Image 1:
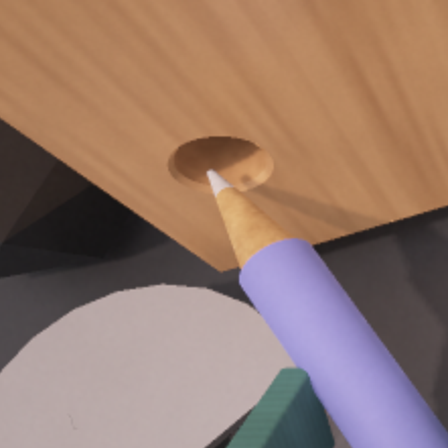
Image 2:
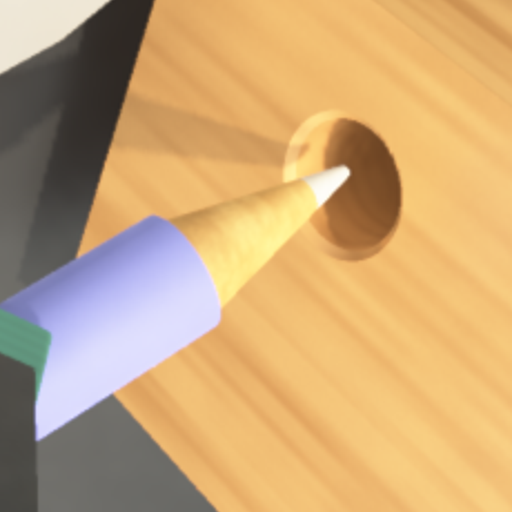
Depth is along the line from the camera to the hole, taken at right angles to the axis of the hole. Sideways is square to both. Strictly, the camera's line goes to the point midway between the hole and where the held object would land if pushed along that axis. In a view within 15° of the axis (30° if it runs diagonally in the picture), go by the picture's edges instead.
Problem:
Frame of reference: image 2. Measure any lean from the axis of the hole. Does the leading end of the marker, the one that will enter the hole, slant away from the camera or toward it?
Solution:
toward

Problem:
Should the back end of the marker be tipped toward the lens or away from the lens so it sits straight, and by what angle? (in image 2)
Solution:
Toward the lens, 18°

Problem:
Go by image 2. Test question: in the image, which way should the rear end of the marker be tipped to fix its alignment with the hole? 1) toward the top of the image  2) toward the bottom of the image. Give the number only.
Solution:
1

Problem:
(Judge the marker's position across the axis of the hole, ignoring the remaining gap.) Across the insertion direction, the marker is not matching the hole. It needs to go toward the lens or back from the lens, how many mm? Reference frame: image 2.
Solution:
Back from the lens, 1.8 mm.

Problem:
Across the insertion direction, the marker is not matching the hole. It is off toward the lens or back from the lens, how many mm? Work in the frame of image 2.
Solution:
Toward the lens, 1.8 mm.

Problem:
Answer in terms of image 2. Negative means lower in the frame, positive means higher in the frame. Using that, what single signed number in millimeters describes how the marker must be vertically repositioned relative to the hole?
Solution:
-1.8 mm

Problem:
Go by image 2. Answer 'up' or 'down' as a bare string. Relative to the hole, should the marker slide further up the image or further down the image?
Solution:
down

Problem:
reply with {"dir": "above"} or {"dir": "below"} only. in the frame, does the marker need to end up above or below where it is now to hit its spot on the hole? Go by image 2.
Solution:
{"dir": "below"}
